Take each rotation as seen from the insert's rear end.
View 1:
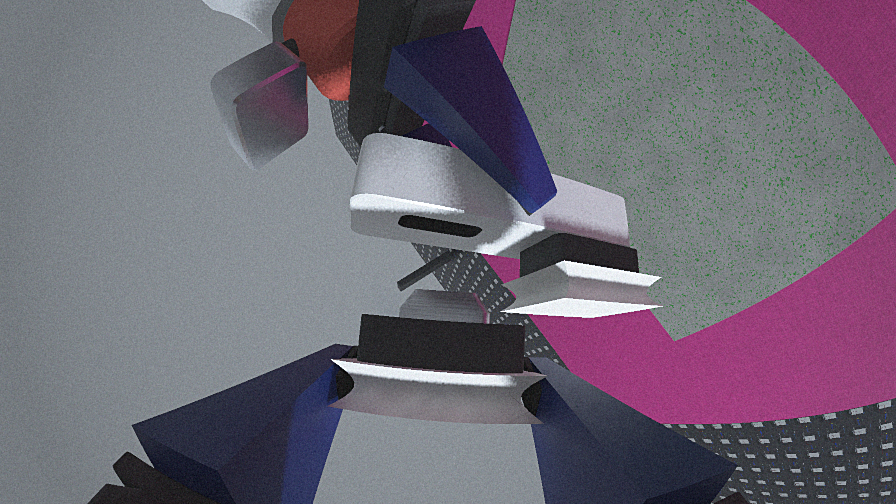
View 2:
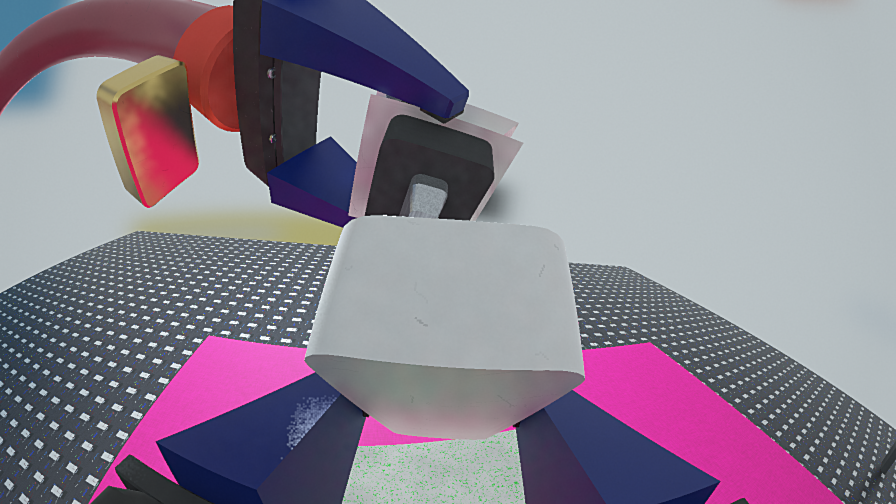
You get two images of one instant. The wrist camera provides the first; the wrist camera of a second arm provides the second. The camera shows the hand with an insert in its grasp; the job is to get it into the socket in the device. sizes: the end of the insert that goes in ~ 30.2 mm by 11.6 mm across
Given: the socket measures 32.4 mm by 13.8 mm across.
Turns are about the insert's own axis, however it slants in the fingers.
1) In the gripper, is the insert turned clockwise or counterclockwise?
Counterclockwise
